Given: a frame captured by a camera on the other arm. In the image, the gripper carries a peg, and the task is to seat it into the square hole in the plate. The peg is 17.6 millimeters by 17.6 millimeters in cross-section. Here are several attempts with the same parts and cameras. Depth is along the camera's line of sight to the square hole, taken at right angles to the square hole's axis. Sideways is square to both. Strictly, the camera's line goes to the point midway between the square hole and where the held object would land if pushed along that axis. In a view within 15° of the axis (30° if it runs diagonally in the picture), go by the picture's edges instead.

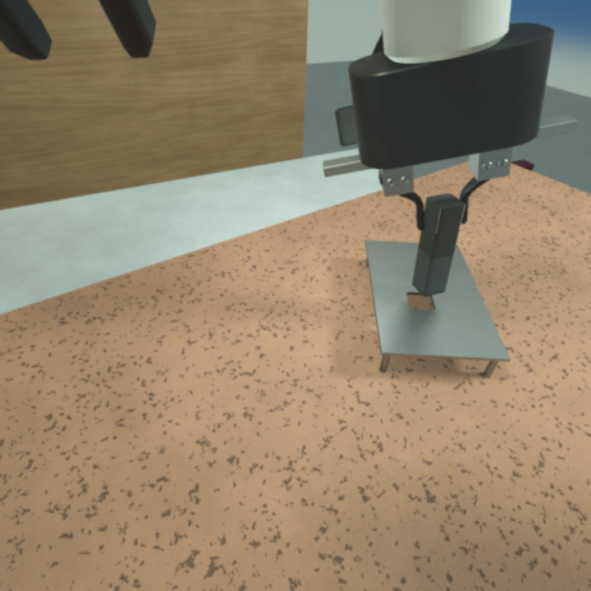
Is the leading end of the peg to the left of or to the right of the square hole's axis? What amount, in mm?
2.2 mm right
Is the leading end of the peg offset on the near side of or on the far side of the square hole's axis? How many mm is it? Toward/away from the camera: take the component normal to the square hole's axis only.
4.8 mm to the far side
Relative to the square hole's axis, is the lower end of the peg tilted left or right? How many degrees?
5° right
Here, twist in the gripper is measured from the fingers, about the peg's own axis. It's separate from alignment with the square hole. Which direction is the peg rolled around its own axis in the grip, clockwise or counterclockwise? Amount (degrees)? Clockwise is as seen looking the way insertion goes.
21° counterclockwise
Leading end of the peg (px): (428, 287)
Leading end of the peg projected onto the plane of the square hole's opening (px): (425, 297)

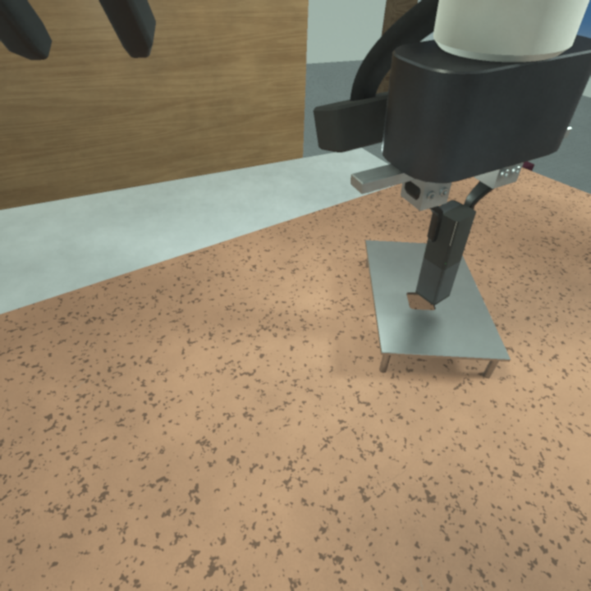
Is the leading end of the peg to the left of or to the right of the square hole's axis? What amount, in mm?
6.0 mm right
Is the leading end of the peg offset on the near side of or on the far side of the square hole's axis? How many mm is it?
3.3 mm to the near side
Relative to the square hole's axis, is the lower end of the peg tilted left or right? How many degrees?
2° right
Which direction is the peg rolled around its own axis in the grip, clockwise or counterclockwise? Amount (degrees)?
11° counterclockwise
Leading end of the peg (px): (432, 293)
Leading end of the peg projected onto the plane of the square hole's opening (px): (428, 306)

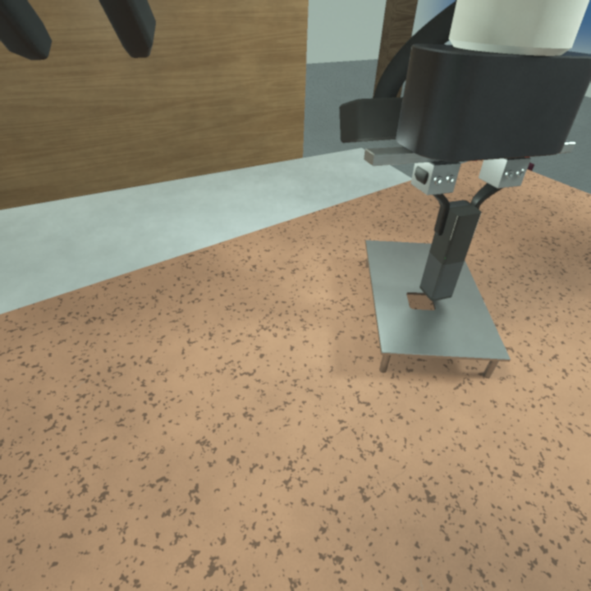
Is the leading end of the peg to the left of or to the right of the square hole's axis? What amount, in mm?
7.7 mm right
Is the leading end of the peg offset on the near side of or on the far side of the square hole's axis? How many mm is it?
6.1 mm to the far side
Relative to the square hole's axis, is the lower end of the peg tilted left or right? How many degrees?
1° right
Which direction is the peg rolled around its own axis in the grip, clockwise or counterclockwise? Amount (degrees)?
0°
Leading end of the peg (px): (435, 291)
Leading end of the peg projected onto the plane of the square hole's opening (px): (433, 299)
